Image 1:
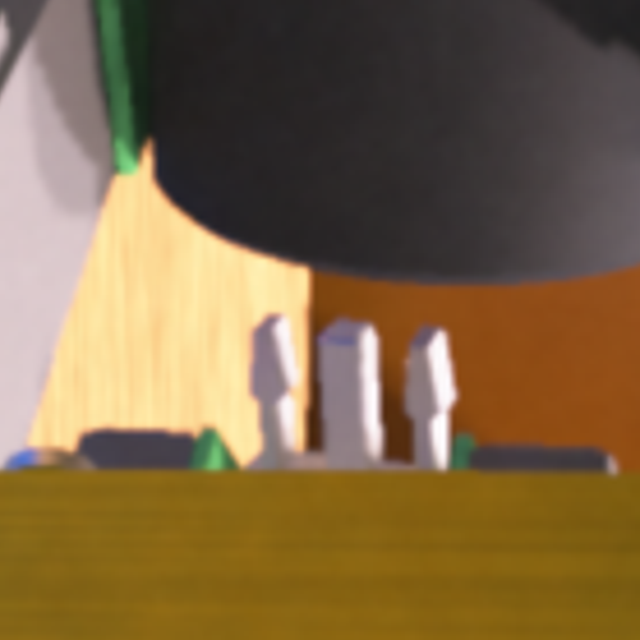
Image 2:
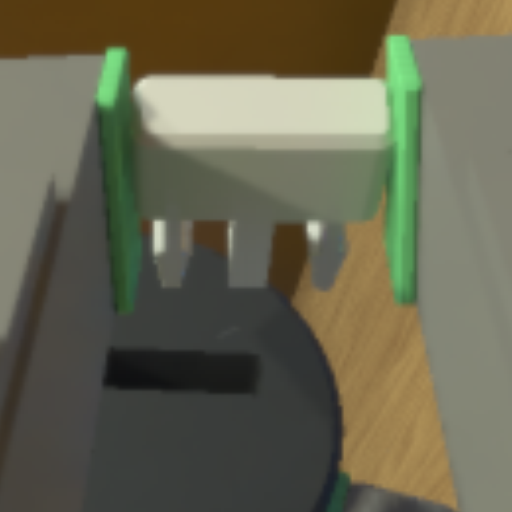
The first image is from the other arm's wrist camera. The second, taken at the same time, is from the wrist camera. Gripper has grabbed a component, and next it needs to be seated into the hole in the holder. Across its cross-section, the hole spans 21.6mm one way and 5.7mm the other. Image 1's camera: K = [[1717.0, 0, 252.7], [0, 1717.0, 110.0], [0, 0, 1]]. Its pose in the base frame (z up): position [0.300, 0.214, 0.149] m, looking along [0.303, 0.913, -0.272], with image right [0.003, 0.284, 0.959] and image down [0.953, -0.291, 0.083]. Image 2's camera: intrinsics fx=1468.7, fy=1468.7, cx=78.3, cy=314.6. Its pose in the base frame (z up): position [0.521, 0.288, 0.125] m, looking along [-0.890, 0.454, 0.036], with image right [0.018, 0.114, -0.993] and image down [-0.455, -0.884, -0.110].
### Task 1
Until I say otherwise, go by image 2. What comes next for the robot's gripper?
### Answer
Swing the component's rear end 3° right, pivoting on its leading end. Shift the component 5.7 mm left and 4.3 mm to the near side. Then push it straight in.
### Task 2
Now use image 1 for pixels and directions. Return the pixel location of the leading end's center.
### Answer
[346, 329]
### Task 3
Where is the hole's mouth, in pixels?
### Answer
[399, 150]
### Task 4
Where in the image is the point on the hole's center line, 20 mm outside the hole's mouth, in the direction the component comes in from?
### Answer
[396, 341]
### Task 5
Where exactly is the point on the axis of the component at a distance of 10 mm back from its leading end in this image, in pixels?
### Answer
[351, 418]
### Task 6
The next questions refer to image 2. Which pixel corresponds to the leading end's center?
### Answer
[246, 269]
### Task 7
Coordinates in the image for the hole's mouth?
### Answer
[177, 370]
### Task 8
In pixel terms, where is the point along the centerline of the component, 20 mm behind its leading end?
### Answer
[256, 173]
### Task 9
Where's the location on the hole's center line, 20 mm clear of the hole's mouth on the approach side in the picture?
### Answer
[190, 296]
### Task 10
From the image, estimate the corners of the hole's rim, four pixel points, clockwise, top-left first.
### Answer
[92, 346], [263, 354], [264, 395], [91, 387]
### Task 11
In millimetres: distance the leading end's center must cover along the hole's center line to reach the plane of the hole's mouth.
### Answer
21.0 mm
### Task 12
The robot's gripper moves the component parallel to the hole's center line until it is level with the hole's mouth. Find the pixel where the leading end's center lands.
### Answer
[228, 349]
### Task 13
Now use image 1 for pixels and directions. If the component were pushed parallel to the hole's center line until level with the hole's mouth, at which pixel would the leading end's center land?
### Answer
[347, 134]
